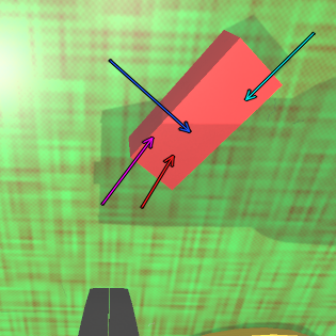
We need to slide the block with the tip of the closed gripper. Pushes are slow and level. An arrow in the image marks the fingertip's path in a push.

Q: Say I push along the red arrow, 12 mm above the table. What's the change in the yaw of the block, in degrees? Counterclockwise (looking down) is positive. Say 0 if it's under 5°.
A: 0
